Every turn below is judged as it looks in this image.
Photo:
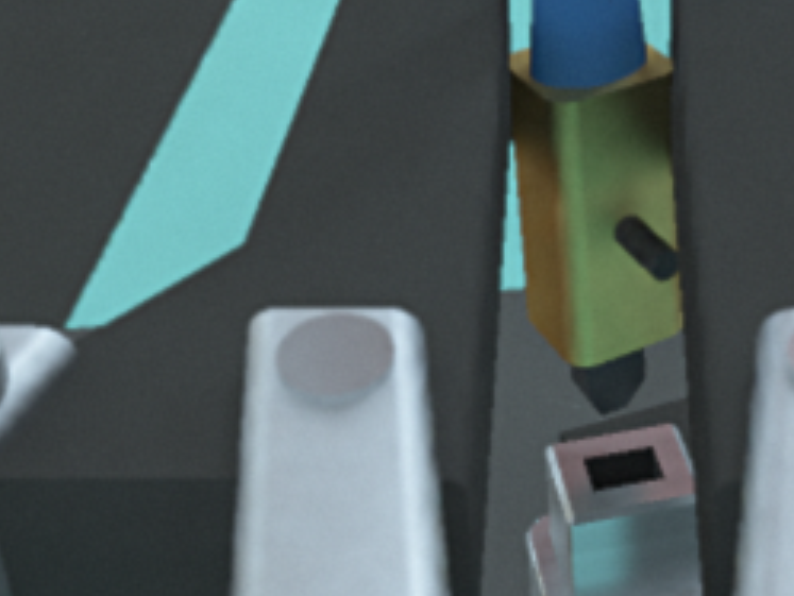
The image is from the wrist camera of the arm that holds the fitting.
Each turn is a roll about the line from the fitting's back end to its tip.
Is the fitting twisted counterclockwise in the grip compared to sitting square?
yes
